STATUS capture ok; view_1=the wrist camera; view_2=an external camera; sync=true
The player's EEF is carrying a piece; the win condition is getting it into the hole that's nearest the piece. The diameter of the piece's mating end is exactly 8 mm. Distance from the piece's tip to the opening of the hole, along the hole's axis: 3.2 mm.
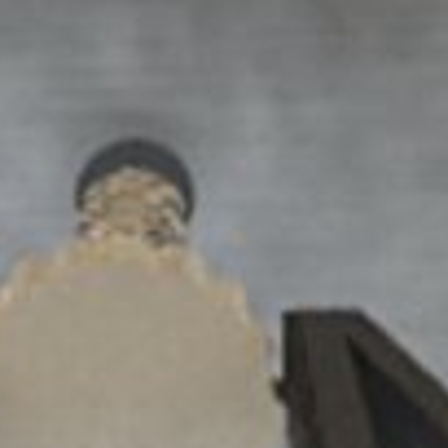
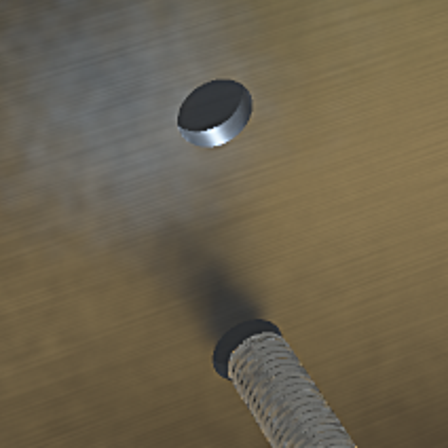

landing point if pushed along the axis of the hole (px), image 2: (248, 343)
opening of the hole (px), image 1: (135, 198)
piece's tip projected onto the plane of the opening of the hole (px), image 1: (132, 211)
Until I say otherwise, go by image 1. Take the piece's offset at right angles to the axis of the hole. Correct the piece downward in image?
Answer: No
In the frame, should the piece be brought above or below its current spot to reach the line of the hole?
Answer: Above
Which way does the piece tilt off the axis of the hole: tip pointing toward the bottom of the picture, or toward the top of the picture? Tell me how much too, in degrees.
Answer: 0°
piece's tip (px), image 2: (257, 358)
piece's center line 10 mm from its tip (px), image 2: (289, 408)
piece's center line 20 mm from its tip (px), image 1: (126, 295)
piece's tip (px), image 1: (132, 221)
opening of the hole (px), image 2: (247, 350)
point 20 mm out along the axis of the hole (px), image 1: (137, 267)
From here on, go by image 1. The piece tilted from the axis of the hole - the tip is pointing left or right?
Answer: right
